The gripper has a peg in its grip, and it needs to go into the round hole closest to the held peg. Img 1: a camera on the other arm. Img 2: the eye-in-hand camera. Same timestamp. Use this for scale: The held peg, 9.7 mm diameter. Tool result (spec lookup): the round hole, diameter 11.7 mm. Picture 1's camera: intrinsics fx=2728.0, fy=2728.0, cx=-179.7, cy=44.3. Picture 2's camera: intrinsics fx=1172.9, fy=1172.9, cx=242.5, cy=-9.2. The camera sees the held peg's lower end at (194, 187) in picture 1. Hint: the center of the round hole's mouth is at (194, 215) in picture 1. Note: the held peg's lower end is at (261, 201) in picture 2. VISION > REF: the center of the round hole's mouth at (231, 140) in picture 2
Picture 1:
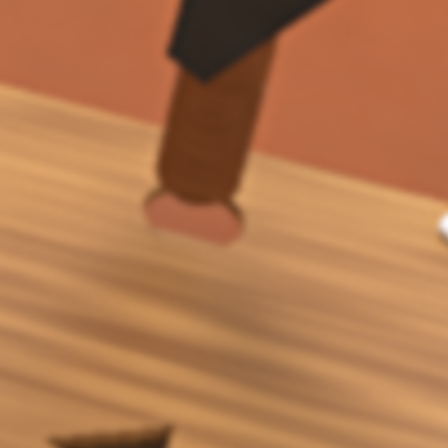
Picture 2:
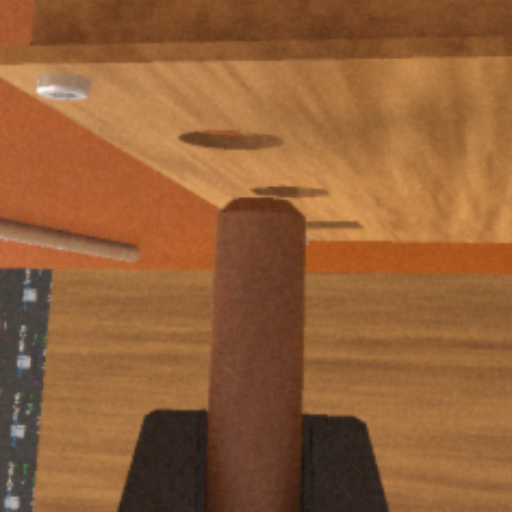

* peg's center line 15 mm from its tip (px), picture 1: (220, 81)
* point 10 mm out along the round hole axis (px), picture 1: (211, 146)
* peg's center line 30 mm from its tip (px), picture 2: (252, 503)
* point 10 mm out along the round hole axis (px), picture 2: (227, 232)
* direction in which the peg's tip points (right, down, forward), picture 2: [0.03, -0.95, 0.30]
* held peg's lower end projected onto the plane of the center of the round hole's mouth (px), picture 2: (263, 141)
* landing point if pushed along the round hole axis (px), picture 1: (183, 231)
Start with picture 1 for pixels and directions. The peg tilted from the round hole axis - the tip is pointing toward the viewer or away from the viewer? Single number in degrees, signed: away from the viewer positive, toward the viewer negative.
0
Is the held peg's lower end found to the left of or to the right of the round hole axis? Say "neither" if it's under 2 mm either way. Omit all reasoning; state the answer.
neither
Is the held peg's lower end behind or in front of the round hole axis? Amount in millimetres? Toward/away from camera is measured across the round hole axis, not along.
in front, 3.4 mm
